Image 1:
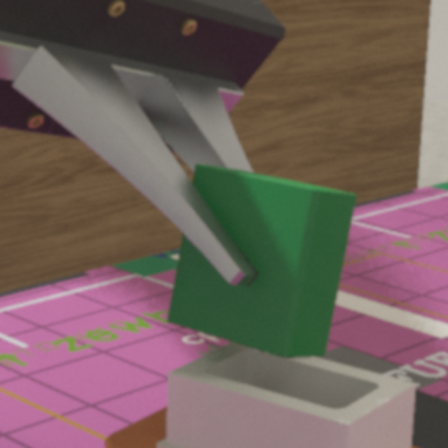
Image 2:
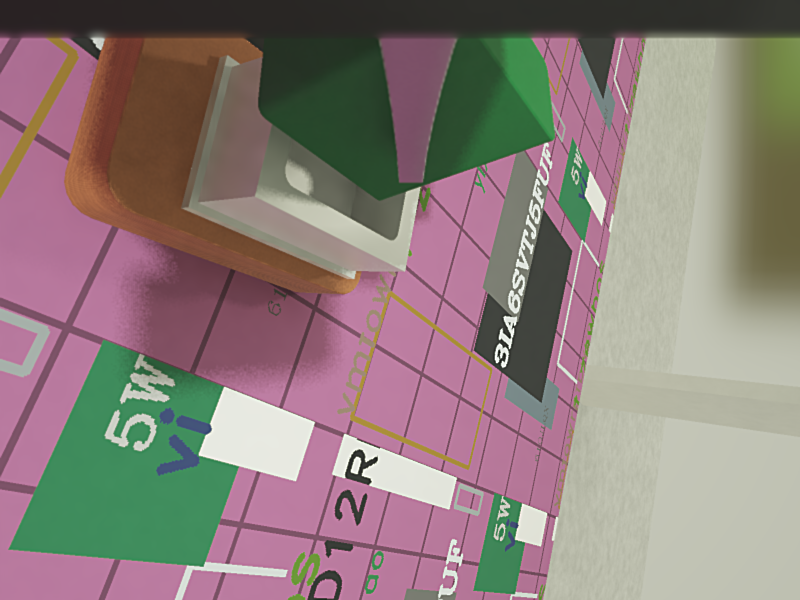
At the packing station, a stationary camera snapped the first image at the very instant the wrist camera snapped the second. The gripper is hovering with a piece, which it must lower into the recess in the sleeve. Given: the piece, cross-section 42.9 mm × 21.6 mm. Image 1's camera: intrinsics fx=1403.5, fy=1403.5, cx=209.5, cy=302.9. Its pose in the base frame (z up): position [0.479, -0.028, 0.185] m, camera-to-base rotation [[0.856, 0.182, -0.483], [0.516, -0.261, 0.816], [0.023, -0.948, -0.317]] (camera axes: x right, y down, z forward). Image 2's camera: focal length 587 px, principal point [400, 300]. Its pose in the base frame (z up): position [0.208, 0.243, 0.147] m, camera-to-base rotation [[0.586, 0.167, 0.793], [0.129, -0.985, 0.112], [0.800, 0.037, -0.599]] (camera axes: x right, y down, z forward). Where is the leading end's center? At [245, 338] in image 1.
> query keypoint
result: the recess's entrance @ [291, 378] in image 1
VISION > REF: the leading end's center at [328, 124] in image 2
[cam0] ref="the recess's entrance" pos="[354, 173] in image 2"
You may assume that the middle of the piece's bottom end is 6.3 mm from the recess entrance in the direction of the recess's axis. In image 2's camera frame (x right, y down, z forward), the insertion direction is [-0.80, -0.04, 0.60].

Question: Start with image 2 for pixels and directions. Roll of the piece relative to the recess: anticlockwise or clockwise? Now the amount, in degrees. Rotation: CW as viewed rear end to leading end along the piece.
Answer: Clockwise, 3 degrees
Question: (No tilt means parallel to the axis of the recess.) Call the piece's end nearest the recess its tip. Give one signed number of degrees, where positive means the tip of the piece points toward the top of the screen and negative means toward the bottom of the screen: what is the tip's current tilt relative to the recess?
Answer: -11
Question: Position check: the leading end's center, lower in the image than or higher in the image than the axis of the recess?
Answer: Higher
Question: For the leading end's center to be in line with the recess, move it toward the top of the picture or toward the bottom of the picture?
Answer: Down
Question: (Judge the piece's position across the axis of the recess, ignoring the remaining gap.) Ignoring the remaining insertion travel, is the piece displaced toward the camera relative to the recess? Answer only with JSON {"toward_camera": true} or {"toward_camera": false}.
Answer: {"toward_camera": true}
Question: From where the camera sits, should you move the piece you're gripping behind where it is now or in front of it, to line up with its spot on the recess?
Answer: Behind
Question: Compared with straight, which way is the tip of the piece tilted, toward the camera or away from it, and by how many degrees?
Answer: Toward the camera, 9°
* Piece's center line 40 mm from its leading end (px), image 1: [271, 198]
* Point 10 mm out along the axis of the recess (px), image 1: [292, 343]
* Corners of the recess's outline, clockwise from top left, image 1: [199, 371], [247, 348], [384, 384], [339, 411]
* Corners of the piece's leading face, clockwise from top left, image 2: [264, 28], [383, 133], [382, 204], [255, 113]
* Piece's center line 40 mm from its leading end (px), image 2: [486, 53]
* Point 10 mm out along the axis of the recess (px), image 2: [384, 170]
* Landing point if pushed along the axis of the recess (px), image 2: [309, 128]
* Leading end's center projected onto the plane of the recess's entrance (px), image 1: [244, 359]
